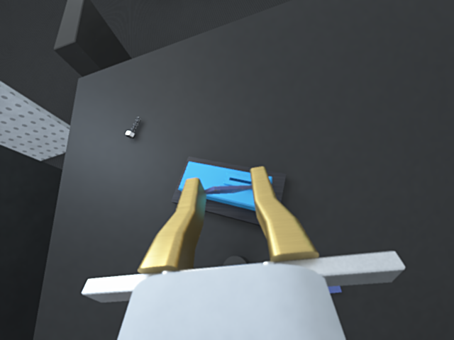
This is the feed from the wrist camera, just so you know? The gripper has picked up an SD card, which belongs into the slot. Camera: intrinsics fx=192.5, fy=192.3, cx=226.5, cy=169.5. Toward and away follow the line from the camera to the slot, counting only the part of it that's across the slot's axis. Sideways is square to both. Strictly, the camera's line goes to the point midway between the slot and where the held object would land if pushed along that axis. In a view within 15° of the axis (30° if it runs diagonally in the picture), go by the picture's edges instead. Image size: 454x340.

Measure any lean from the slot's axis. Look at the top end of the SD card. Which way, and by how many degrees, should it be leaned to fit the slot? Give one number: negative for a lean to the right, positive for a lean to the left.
+22°
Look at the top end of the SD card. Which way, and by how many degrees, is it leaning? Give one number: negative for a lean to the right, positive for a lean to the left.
-22°
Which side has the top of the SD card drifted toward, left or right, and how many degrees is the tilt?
Right, 22°
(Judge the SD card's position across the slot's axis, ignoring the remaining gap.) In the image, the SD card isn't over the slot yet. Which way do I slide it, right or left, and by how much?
Right, 21 mm
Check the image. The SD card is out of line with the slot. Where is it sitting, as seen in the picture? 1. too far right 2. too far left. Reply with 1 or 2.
2
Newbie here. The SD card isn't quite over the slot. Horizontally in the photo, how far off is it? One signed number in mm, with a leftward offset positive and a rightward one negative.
+21 mm
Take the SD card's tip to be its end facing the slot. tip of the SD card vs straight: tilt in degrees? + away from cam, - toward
+26°
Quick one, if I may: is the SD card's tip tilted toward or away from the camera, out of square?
Away
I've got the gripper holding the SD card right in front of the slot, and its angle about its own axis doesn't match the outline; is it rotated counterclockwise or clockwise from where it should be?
It's rotated 21° counterclockwise from where it should be.
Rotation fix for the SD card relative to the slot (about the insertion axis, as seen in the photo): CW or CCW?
CW
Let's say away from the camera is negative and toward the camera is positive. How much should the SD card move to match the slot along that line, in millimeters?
-11 mm
